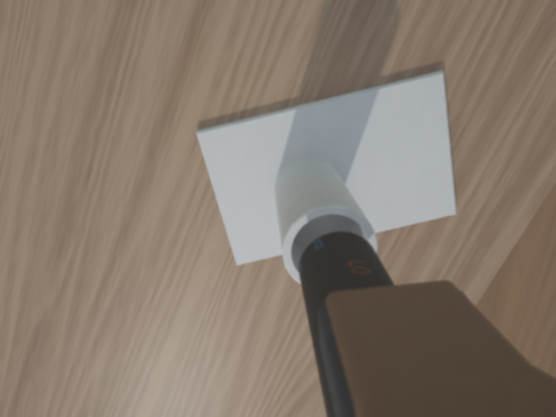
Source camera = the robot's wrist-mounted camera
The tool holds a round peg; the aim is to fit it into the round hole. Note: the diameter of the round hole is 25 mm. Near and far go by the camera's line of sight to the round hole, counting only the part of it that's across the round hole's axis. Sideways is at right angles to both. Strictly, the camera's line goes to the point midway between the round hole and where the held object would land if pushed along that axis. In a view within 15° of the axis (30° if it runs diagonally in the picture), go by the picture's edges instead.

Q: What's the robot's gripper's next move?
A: It's lined up and straight, so guide it straight in.
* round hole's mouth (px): (330, 250)
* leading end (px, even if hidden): (337, 264)
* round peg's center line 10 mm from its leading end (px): (343, 281)
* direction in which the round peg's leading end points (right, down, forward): [-0.05, -0.35, 0.93]
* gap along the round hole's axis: 9 mm
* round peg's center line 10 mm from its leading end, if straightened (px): (343, 281)
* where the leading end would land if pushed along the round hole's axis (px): (331, 250)
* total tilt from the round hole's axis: 0.0°
